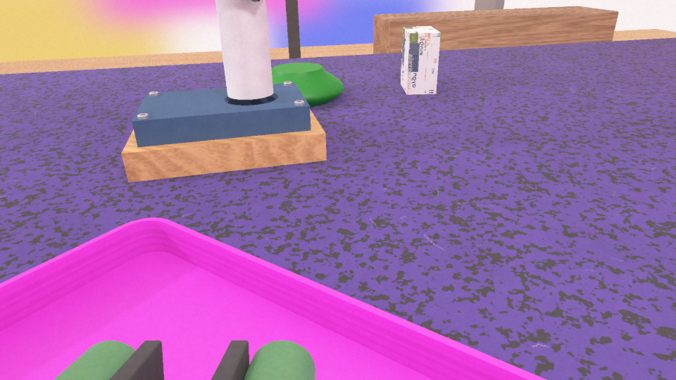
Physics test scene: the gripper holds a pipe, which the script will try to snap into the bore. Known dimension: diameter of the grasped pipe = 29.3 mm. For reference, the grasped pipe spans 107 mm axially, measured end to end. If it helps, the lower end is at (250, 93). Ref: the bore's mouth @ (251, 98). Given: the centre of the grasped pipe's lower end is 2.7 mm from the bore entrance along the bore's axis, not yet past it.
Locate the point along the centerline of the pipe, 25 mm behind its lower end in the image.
(246, 54)
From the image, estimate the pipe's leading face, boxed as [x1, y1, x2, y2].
[227, 88, 273, 99]
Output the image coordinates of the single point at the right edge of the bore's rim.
(275, 96)
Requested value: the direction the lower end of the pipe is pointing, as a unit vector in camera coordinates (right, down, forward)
[0.02, 0.90, 0.44]
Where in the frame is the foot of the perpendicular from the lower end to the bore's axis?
(251, 93)
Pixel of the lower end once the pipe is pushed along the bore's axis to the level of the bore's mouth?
(251, 97)
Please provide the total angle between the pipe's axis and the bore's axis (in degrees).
0
